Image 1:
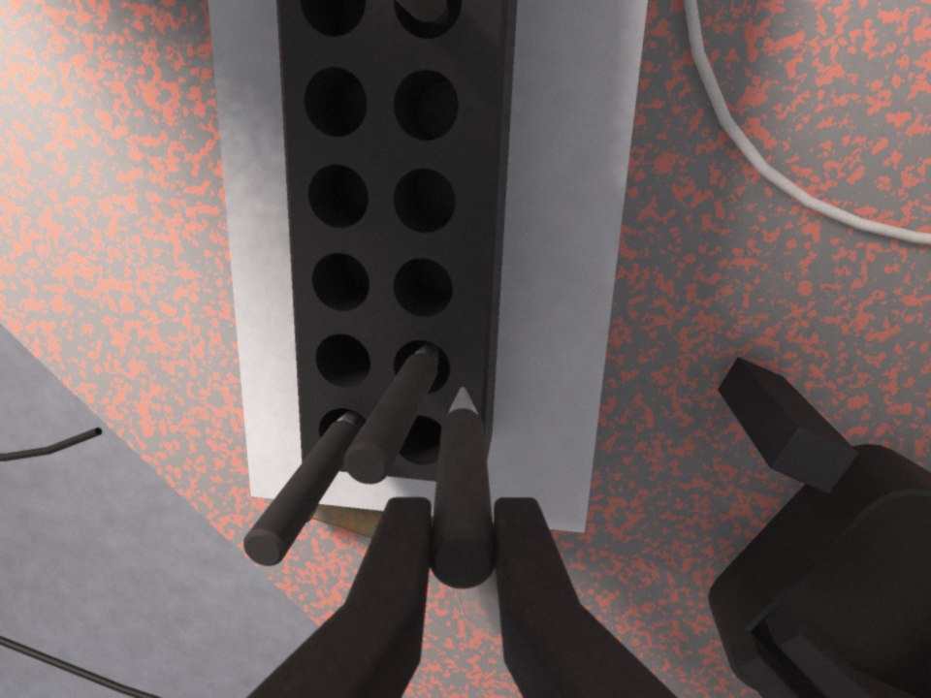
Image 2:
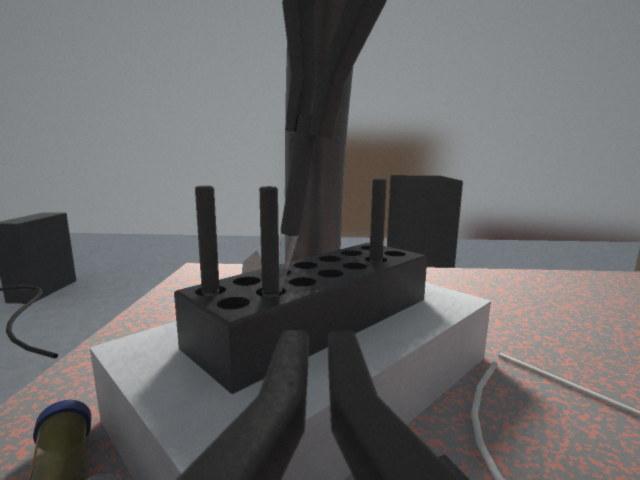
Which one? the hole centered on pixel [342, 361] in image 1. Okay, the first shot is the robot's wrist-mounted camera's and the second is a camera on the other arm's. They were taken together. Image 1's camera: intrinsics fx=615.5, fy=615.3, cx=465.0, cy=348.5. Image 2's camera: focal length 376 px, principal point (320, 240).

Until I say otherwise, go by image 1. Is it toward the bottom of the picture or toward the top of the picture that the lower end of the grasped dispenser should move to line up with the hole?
up
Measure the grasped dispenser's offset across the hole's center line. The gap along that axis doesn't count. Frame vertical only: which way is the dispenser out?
Toward the bottom
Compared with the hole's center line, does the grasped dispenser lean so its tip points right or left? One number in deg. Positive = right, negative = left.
-8
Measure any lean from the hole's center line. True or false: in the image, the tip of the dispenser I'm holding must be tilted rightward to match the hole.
True
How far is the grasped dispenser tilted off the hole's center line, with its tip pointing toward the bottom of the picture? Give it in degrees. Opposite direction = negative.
6
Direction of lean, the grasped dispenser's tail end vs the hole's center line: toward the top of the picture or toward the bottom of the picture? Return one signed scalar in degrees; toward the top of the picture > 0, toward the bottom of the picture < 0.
6
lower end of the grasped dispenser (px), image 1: (462, 390)
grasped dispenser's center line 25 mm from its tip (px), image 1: (462, 417)
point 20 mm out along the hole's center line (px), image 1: (319, 385)
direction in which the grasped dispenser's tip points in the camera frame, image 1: [0.00, -0.21, 0.98]
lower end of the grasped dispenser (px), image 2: (279, 290)
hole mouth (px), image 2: (246, 281)
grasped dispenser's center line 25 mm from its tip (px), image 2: (287, 246)
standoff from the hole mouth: 5 mm
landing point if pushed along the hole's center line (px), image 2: (279, 299)
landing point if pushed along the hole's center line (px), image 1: (465, 383)
